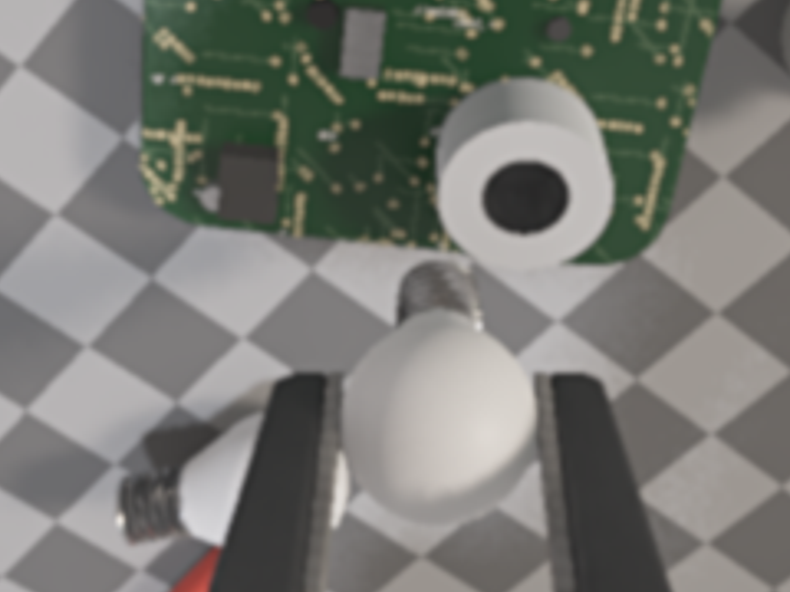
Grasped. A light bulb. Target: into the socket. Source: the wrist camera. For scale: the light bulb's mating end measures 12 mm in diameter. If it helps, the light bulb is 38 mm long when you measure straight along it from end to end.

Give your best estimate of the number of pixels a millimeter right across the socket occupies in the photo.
7.2
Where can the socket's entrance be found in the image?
[525, 198]
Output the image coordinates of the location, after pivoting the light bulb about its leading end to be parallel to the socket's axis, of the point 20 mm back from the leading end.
[439, 386]
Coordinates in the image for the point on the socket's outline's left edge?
[480, 201]
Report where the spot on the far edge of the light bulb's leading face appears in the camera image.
[440, 323]
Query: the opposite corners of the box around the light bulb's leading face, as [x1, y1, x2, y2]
[397, 258, 478, 324]
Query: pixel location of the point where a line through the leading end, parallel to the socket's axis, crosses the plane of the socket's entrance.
[437, 280]
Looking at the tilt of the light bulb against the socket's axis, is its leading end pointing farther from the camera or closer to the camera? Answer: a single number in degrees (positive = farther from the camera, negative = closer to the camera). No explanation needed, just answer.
0.0
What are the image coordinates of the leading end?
[438, 291]
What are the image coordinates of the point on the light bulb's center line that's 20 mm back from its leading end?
[438, 386]
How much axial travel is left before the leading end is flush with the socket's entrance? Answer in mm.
3 mm
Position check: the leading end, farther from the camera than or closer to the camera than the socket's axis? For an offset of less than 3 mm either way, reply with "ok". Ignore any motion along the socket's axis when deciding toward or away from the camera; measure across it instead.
farther
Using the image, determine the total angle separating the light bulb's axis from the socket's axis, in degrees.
0.2
